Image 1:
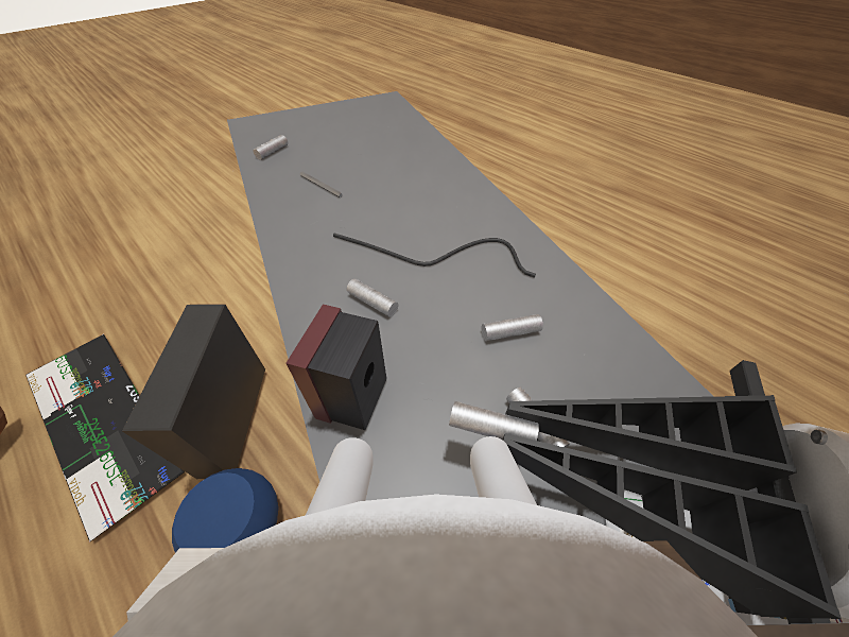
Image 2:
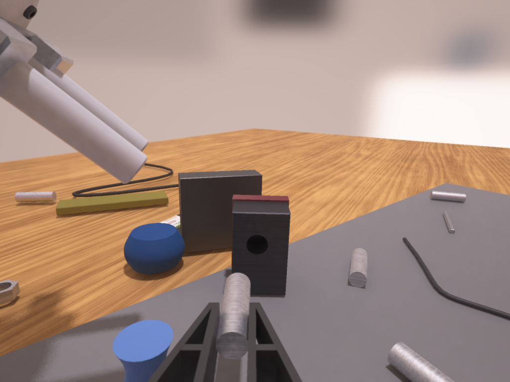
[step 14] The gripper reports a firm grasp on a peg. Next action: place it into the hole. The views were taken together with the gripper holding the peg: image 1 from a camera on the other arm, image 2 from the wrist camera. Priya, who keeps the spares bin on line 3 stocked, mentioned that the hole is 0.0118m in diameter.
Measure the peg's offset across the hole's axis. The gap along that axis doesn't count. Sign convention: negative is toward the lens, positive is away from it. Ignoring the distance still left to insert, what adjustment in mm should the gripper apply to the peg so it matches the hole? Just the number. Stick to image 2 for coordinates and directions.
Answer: 1.7
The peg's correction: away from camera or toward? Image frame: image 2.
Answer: Away from the camera.
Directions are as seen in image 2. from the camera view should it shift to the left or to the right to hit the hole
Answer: to the right
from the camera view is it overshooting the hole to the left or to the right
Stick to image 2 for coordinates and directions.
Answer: to the left
